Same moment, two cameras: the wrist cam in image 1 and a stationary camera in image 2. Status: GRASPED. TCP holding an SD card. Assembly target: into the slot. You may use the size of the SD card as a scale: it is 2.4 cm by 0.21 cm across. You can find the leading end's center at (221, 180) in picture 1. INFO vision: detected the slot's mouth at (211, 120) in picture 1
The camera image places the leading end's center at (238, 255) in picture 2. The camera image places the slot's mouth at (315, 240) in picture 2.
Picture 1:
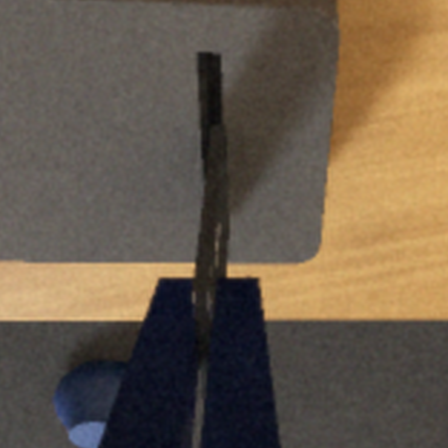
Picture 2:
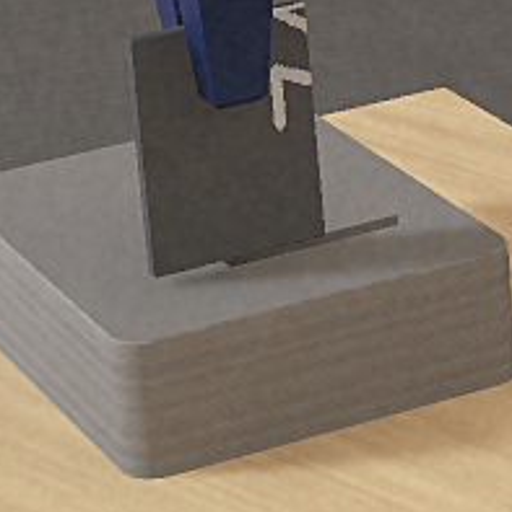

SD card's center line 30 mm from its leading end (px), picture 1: (206, 336)
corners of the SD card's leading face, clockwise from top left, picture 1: (211, 122), (225, 123), (229, 230), (217, 230)
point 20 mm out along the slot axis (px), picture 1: (200, 216)
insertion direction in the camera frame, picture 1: [-0.07, -0.65, 0.76]
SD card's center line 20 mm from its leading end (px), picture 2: (223, 108)
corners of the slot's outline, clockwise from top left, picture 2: (220, 259), (397, 214), (408, 222), (230, 267)
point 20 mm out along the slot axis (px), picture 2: (301, 96)
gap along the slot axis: 1.2 mm
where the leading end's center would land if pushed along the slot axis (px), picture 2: (238, 263)
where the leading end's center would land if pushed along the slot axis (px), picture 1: (221, 174)

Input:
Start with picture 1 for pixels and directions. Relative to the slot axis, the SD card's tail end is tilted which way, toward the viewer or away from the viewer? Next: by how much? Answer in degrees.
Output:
0°

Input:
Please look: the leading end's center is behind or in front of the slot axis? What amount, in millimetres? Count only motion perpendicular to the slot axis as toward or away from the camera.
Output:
behind, 11.2 mm

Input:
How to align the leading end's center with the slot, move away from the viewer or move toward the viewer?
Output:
toward

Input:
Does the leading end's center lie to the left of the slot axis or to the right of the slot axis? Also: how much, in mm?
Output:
right, 2.5 mm

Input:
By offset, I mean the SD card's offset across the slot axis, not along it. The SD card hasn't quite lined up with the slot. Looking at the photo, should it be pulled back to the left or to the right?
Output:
It should be pulled back to the left.

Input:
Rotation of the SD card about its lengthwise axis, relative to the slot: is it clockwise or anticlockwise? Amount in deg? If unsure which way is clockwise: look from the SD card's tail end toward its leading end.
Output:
anticlockwise, 1°

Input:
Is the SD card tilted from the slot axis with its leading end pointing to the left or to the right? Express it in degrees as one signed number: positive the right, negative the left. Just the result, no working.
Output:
0

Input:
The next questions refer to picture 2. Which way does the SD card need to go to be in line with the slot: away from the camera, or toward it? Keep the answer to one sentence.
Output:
It needs to go away from the camera.

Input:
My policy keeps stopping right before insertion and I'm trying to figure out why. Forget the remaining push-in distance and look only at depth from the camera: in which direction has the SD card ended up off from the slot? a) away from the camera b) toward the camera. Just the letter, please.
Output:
b
